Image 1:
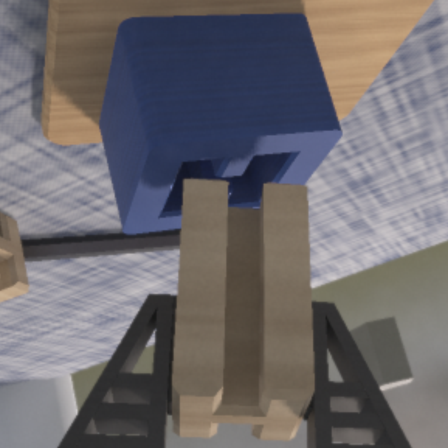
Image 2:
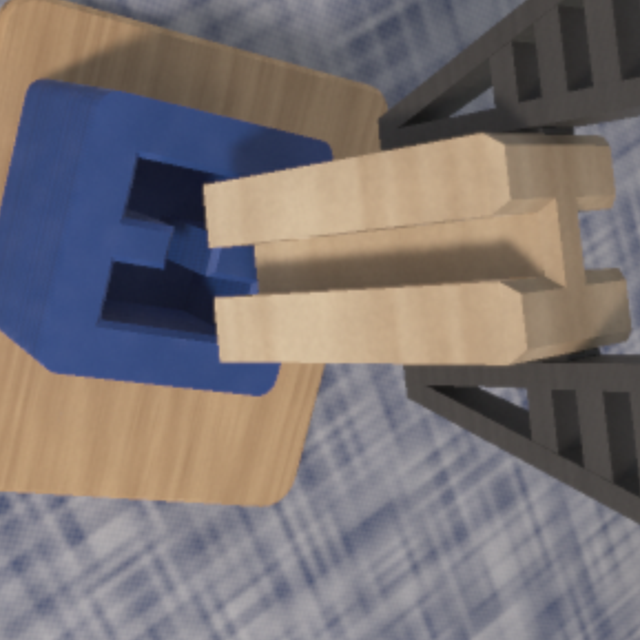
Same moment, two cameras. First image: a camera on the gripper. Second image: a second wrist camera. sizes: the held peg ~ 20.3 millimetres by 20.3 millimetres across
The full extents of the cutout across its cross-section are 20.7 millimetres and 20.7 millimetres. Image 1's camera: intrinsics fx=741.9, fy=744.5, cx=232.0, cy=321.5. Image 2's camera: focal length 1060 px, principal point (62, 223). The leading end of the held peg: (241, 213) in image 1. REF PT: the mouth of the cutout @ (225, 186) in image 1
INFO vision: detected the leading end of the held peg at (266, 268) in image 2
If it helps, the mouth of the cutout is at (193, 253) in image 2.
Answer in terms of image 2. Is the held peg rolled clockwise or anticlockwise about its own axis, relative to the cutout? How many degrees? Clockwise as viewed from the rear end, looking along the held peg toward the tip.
Anticlockwise, 11.0 deg
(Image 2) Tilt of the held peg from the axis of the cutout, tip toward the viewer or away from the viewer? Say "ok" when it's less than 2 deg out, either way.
Toward
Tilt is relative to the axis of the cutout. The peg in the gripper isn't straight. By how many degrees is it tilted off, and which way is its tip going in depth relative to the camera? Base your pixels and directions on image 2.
5.8°, tip toward the camera
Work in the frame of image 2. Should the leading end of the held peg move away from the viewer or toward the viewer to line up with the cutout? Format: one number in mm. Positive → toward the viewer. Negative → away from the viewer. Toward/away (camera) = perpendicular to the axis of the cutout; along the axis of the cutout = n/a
5.3
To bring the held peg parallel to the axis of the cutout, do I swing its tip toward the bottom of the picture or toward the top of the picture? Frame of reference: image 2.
Up
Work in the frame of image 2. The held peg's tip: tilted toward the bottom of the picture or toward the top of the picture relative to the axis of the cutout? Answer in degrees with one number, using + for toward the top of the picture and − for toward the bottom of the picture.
-19.3
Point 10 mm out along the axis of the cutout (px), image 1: (238, 235)
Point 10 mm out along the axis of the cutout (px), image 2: (235, 271)
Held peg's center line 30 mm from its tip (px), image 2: (488, 249)
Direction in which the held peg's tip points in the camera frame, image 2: [-0.57, 0.10, 0.81]
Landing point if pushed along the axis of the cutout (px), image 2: (231, 254)
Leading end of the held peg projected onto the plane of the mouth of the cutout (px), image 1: (230, 172)
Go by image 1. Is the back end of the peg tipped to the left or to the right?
left
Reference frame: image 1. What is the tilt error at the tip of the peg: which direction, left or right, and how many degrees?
Right, 13.1°
